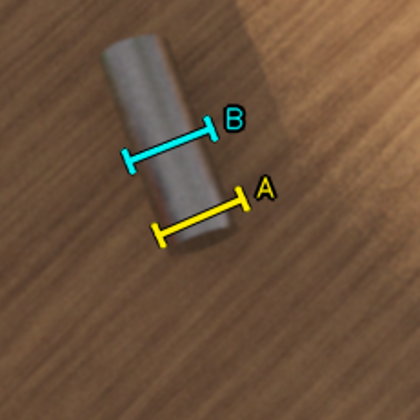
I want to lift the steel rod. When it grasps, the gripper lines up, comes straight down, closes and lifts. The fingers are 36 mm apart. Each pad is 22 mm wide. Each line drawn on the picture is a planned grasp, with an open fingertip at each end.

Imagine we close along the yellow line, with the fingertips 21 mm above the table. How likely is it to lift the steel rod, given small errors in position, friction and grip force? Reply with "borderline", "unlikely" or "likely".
unlikely
